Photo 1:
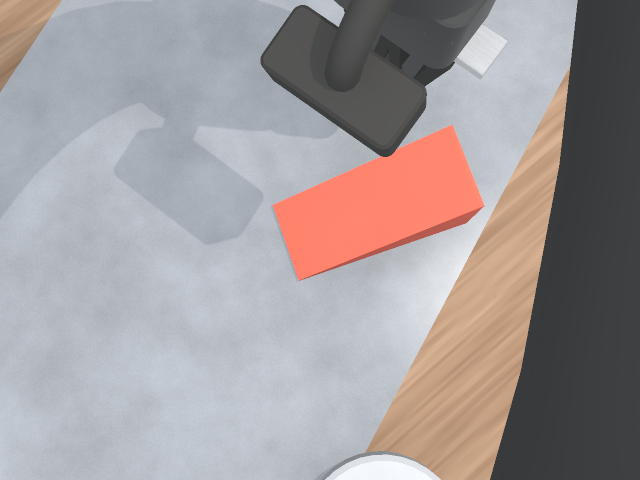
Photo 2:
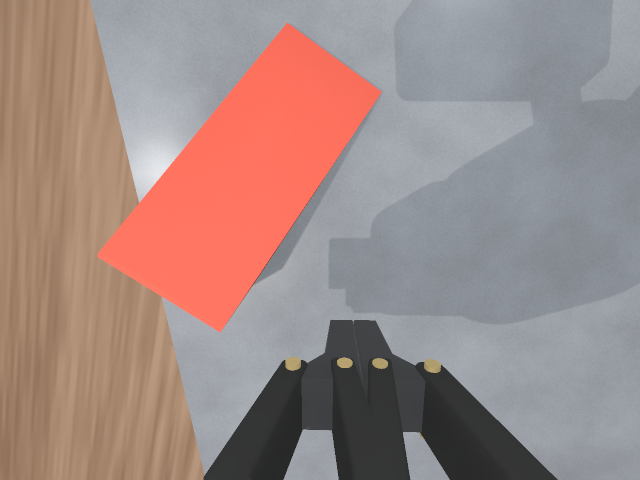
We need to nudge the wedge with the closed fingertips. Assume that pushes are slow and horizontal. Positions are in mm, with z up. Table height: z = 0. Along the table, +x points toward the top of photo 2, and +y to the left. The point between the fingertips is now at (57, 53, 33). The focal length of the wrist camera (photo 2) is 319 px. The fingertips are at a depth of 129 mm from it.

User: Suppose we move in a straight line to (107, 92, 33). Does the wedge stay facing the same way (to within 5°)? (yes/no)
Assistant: yes

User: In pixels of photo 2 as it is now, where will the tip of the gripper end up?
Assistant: (249, 216)

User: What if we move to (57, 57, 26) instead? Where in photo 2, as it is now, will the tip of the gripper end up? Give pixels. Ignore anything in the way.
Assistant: (341, 330)
